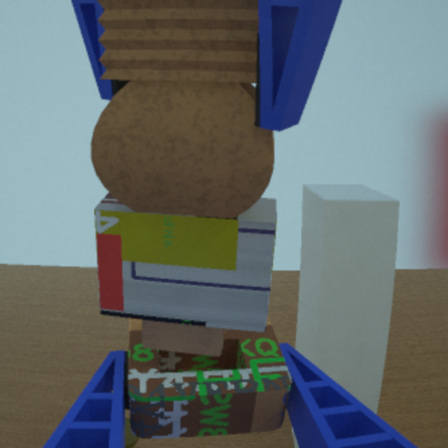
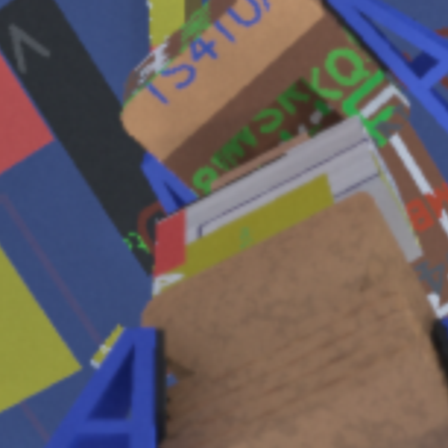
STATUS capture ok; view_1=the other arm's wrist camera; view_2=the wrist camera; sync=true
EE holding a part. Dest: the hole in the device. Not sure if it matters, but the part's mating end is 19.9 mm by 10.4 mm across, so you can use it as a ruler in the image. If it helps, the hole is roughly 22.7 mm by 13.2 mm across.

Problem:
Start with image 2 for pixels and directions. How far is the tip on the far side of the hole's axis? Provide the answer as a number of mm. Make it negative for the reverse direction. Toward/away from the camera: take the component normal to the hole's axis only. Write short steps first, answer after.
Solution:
Image 2: tip at [271, 178], hole at [280, 139]
Image 1: tip at [184, 341], hole at [201, 355]
Let g be the gap along the axis, d the offset away from image 2's camera, and s the offset to the right in image 2
s ≈ -3.1 mm
In image 2 it looks 6.5 mm out along the axis: 0.41 g + 0.91 d + 0.02 s = 6.5
In image 1 it looks 3.5 mm out along the axis: 0.77 g - 0.58 d - 0.24 s = 3.5
Solving: g = 6.7 mm, d = 4.2 mm
=> 4.2
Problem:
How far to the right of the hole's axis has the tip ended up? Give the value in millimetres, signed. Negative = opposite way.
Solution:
-3.1
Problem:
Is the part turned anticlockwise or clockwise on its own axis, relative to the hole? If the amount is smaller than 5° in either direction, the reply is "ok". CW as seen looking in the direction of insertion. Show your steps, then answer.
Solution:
Across its tip, its midline runs from [226, 201] to [317, 154]
Matched to the hole, that would run from [234, 210] to [309, 144]
So it's rolled about 14° clockwise
=> Clockwise
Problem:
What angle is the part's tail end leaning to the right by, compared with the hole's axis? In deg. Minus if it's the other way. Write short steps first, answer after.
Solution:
Tip at [271, 178]
50 mm back along its center line: [294, 318]
If it were straight, that would be at [301, 327]
The difference has a component of 5.4 px to the left
At about 6.92 px/mm, that's 5.4 / 6.92 = 0.8 mm
Its tail end leans asin(0.8 / 50) = 1° that way, so its tip points to the right
=> -1
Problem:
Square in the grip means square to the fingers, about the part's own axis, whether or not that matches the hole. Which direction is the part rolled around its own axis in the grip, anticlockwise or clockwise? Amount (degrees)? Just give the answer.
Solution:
Anticlockwise, 29°
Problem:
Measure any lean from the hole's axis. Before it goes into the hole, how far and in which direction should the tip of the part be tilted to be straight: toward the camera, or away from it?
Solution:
2° toward the camera
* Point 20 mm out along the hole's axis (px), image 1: [204, 293]
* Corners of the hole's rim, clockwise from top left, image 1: [157, 342], [238, 338], [247, 368], [160, 373]
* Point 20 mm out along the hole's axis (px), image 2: [291, 186]
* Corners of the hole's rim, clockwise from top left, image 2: [212, 155], [301, 75], [347, 123], [259, 200]
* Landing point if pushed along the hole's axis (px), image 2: [268, 162]
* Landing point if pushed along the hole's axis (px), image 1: [184, 360]
